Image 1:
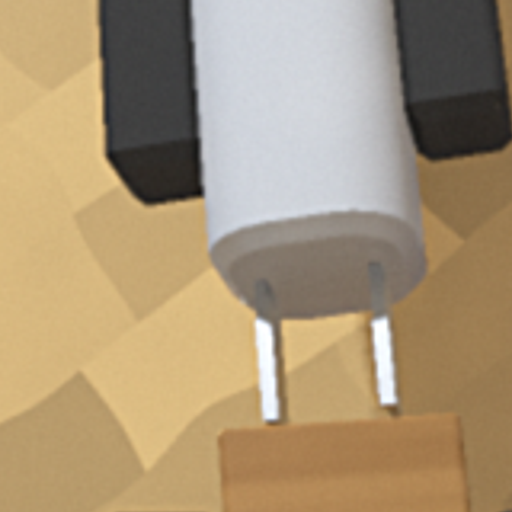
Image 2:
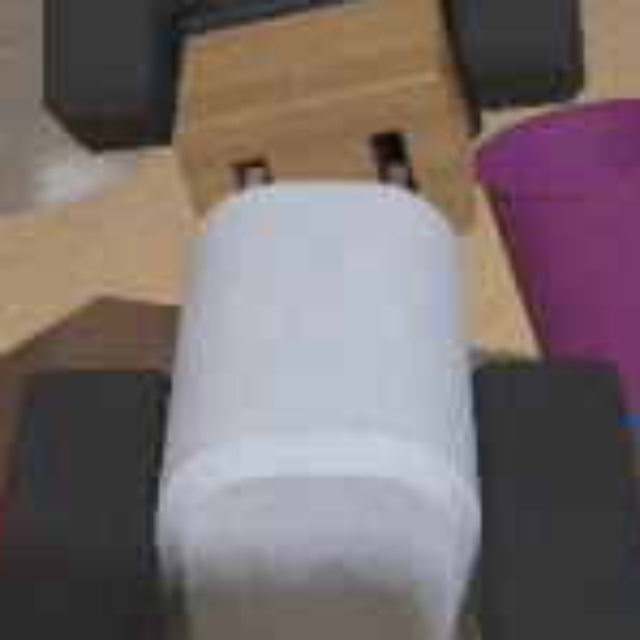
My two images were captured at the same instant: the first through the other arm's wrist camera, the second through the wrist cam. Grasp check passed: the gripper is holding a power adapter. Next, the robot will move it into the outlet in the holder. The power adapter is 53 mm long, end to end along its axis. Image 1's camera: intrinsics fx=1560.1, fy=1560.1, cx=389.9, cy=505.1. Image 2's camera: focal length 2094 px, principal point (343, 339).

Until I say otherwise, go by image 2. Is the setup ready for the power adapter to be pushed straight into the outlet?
No. Twist the power adapter 12° counterclockwise, as seen from its tail end. Then slide it straight in.
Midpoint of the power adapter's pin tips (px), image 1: (334, 423)
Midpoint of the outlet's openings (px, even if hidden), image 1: (337, 445)
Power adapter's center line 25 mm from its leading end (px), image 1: (316, 211)
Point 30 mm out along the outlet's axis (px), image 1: (315, 191)
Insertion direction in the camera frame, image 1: [0.09, 0.96, -0.26]
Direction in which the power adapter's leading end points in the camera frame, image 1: [0.09, 0.96, -0.26]
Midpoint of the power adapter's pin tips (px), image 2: (327, 194)
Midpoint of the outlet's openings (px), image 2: (326, 183)
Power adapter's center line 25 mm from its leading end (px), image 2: (324, 358)
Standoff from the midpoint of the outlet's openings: 2.4 mm
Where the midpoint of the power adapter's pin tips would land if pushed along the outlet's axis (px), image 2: (327, 180)
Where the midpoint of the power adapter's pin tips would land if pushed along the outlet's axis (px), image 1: (336, 444)
